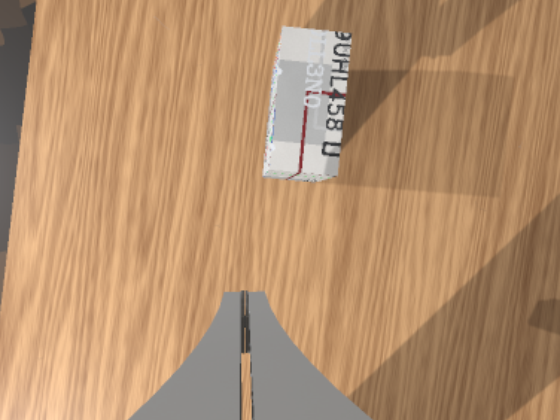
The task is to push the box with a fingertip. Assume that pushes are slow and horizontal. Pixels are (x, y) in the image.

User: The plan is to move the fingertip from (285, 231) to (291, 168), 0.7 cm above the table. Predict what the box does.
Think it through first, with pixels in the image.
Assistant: In the image, it goes mostly up.
The center of mass is at (300, 115). Projected to the push's height, it's at (295, 124).
The push's line passes through the center of mass.
Pushing up, through the center of mass, slides it with almost no turn.
Answer: It slides along with almost no turn.
